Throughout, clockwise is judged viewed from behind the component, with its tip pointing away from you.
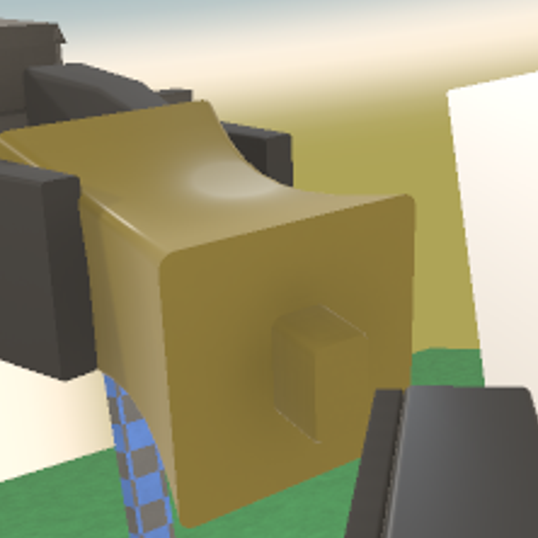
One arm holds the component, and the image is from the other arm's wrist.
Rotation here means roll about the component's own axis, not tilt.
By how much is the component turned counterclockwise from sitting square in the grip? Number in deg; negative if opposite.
-4.8
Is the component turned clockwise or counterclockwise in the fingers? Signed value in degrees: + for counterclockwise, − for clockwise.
-4.8
